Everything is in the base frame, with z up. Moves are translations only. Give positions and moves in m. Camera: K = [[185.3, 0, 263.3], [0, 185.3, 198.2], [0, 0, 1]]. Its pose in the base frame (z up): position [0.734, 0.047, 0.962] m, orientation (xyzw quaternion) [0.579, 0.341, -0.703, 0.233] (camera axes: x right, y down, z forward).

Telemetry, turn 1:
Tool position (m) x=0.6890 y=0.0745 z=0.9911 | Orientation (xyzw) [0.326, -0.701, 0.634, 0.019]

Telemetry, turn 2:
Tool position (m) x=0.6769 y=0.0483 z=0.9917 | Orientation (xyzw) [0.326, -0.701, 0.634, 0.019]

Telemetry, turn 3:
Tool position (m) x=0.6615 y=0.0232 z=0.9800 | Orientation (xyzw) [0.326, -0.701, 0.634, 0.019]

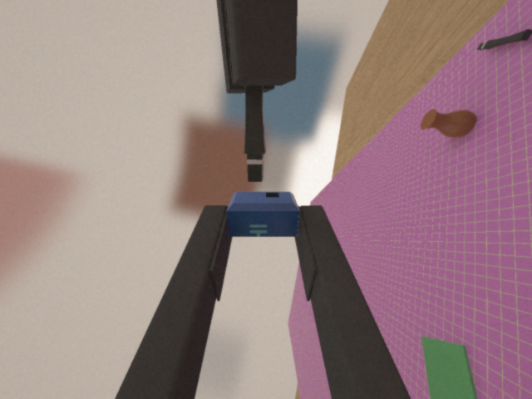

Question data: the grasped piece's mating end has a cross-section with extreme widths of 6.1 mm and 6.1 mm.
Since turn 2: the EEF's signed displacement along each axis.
x=-0.0154 y=-0.0251 z=-0.0117
